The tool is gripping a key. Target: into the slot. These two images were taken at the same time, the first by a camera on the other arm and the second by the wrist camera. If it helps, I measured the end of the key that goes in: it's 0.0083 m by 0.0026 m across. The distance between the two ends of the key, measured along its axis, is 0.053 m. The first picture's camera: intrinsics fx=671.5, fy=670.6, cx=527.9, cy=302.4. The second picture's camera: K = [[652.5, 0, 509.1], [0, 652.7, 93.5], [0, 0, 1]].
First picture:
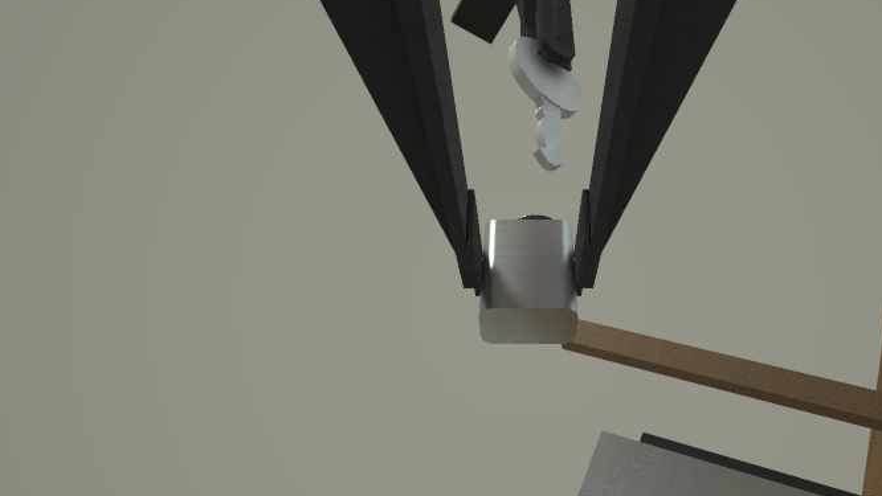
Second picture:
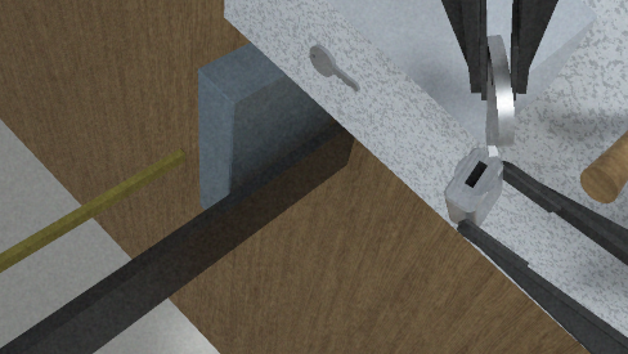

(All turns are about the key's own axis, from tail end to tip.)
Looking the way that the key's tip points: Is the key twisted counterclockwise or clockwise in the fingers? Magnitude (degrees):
9 degrees counterclockwise
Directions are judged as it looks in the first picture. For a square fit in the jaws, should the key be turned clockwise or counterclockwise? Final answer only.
counterclockwise
